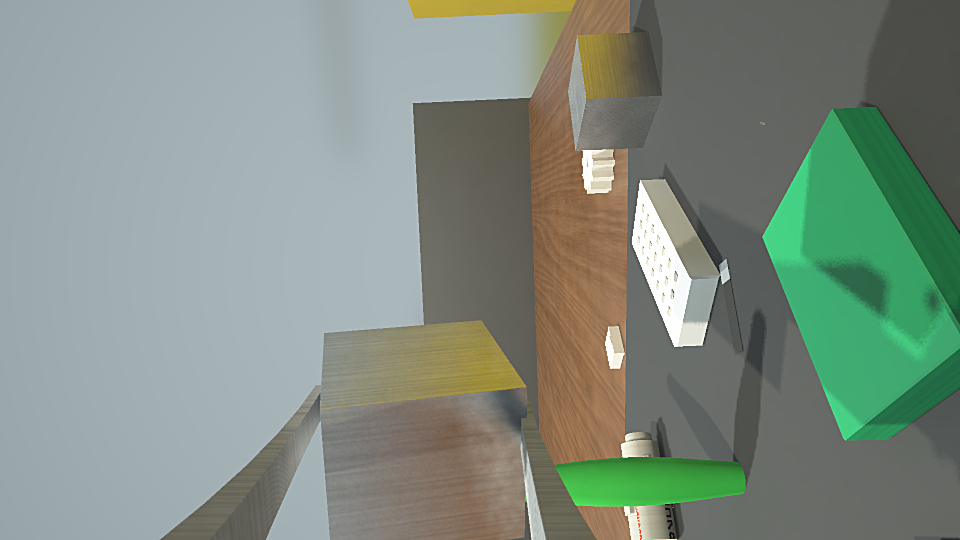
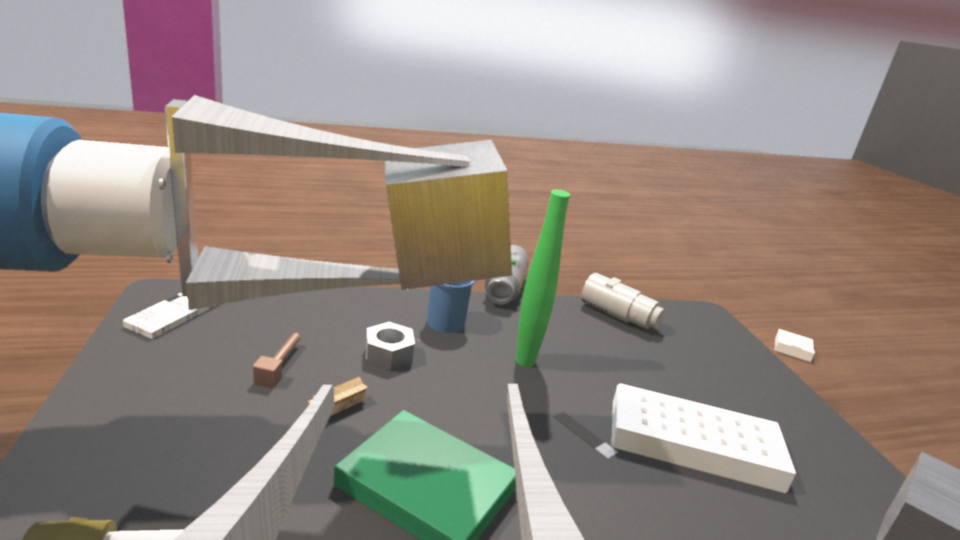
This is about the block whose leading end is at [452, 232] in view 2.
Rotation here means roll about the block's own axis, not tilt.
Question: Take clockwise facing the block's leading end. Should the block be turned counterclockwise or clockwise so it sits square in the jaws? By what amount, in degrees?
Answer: Clockwise, 13 degrees
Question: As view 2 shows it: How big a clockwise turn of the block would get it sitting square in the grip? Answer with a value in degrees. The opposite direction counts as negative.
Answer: 13
